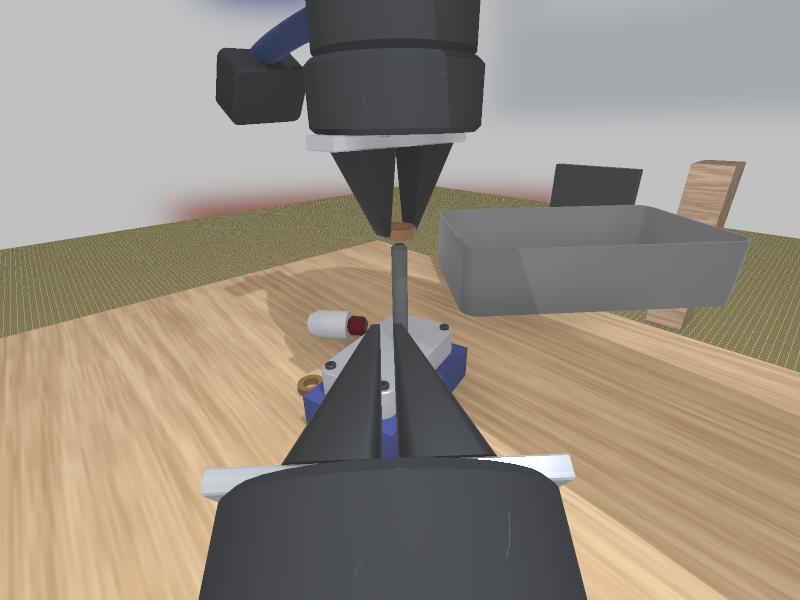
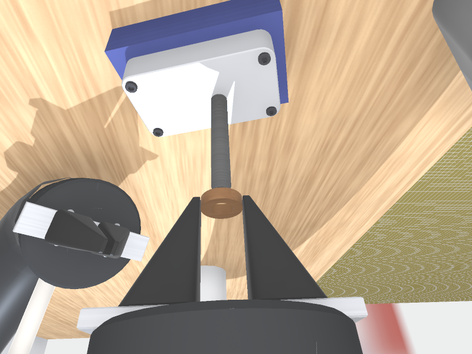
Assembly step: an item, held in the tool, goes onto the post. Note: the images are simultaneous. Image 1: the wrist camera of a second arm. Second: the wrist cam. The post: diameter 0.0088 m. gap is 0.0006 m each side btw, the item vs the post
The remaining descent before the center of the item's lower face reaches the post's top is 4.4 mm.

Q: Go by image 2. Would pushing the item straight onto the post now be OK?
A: Yes. It's lined up and straight, so push it straight on.
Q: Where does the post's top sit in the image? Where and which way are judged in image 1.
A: (399,244)
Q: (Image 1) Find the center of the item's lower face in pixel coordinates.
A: (398,236)
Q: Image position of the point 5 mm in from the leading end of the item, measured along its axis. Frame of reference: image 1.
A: (398,226)
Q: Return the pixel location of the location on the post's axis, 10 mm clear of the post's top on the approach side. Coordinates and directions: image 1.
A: (398,225)
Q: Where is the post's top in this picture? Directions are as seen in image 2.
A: (221,189)
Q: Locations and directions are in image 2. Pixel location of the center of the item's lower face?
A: (221,198)
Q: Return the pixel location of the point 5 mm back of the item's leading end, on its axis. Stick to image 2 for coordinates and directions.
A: (221,208)
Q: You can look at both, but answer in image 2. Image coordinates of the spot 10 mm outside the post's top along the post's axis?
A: (221,210)
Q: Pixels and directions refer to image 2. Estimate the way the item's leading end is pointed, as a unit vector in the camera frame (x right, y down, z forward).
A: [-0.04, -0.82, 0.56]
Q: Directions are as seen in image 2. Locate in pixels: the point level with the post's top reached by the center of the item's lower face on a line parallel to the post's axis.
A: (221,189)
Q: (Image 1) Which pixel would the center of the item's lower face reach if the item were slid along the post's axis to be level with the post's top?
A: (398,244)
